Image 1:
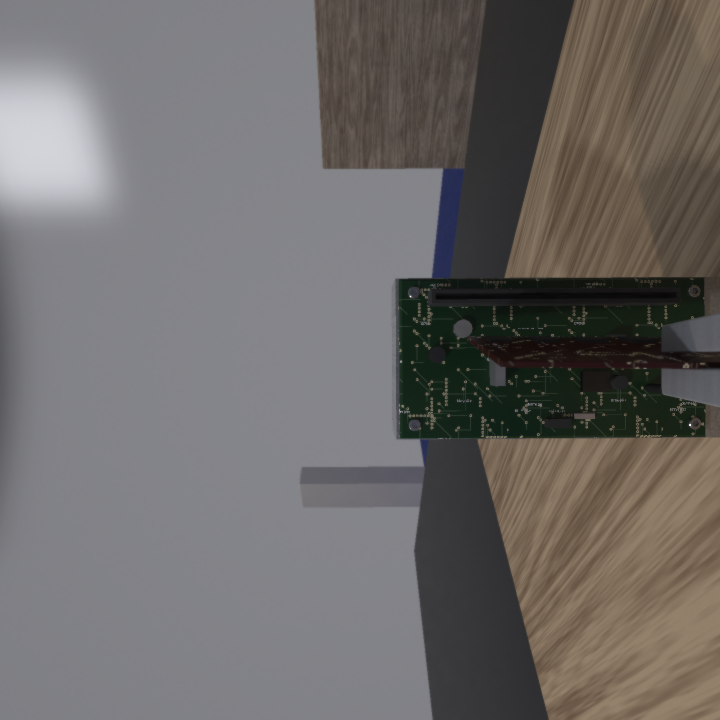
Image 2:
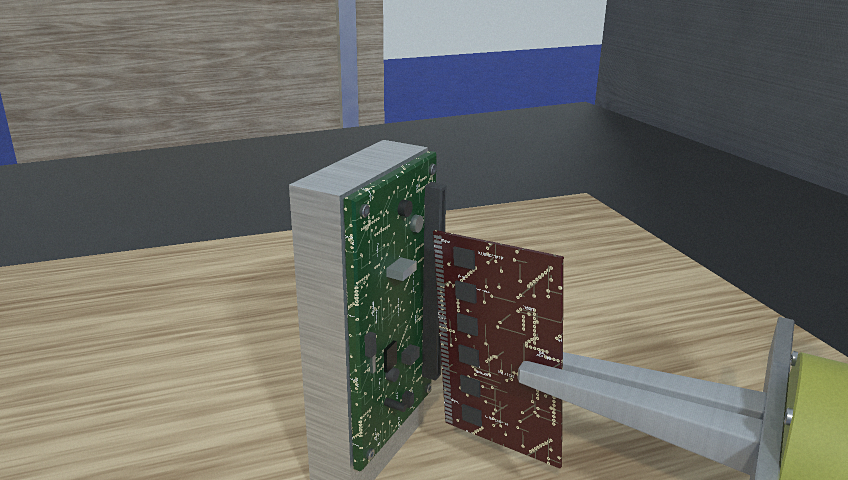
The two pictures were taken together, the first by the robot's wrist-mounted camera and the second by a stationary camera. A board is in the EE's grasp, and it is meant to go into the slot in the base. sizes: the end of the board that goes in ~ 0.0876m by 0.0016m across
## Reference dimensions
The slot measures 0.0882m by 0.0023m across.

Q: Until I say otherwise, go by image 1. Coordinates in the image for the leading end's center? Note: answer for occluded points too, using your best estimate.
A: [595, 338]
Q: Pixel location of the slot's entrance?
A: [556, 295]
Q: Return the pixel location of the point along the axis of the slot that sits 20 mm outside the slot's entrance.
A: [584, 286]
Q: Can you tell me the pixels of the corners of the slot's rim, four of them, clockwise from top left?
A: [439, 293], [672, 292], [672, 298], [439, 299]
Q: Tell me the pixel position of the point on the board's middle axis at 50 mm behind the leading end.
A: [689, 362]
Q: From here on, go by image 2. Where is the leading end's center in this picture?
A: [440, 331]
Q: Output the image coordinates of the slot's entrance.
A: [441, 288]
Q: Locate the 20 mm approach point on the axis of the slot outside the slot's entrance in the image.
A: [484, 299]
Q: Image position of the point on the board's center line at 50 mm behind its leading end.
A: [551, 365]
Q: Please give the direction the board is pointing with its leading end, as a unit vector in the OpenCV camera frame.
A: [-0.79, -0.17, 0.58]
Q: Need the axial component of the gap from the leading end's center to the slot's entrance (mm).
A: 8.1 mm
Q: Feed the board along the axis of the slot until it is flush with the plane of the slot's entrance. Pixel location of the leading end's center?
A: [422, 326]
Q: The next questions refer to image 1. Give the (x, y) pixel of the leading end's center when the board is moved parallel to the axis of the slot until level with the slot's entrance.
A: [583, 339]
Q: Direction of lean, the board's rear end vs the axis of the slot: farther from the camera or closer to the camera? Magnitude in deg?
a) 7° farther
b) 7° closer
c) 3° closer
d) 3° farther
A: b
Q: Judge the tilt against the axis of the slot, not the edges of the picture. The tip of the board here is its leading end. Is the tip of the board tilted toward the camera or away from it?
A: away
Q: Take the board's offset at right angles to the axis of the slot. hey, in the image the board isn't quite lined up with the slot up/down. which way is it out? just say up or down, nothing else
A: down
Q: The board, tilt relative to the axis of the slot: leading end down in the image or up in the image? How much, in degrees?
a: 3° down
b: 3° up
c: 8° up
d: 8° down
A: c
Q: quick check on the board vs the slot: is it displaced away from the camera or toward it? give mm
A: away from the camera, 6.8 mm
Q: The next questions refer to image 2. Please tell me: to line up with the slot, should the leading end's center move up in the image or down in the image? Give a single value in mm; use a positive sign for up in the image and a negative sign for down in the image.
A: 17.2
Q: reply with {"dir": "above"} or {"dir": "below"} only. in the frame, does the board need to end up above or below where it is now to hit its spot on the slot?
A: {"dir": "above"}
